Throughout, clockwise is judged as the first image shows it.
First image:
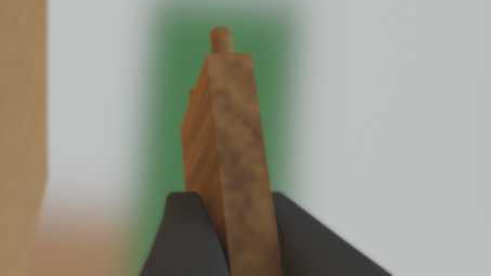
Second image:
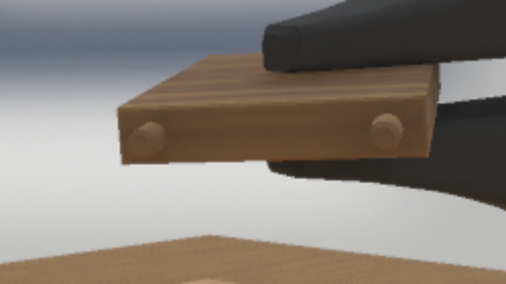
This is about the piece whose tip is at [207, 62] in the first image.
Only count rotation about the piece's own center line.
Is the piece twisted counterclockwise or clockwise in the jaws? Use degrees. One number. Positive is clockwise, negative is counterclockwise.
2
